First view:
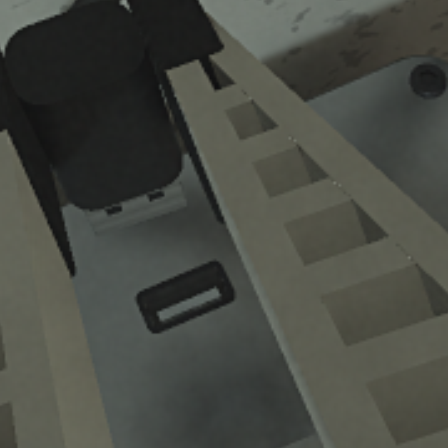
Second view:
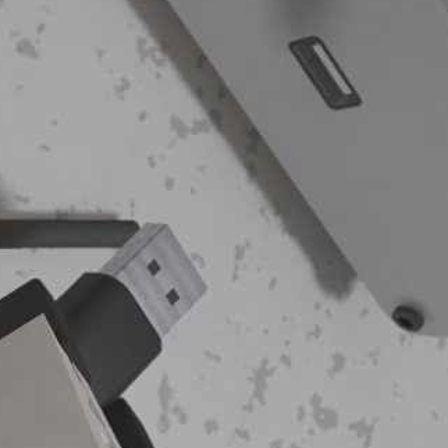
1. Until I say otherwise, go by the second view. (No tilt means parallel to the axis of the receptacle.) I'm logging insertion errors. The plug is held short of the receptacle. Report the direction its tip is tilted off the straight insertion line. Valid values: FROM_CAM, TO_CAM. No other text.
TO_CAM

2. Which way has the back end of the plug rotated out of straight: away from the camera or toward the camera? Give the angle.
Away from the camera, 3.0°

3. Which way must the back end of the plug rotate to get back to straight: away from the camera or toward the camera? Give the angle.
Toward the camera, 3.0°

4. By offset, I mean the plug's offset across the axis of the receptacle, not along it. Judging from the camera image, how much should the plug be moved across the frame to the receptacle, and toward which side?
0.8 mm toward the left

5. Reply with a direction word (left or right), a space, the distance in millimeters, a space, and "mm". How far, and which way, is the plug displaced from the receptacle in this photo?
right 0.8 mm

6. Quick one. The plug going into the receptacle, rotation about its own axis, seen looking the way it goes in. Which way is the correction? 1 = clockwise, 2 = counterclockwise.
2

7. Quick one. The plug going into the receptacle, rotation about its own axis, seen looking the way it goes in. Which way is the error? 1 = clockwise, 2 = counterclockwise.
1

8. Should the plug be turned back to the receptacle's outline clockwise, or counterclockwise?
counterclockwise

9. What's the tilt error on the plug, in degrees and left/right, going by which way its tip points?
3.4° right
